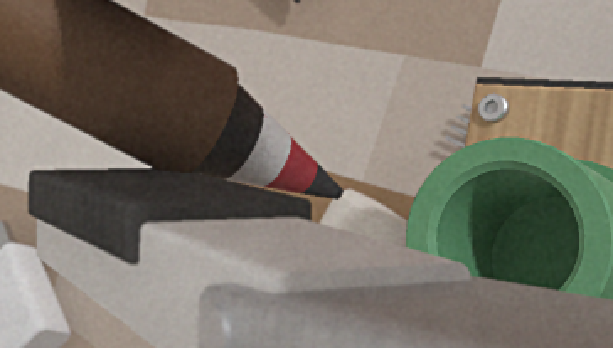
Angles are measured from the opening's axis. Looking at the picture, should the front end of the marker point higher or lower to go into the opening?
higher
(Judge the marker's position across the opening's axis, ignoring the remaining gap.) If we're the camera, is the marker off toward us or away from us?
away from us
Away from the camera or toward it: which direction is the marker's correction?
Toward the camera.
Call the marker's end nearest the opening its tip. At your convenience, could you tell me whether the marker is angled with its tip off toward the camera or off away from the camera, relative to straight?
Toward
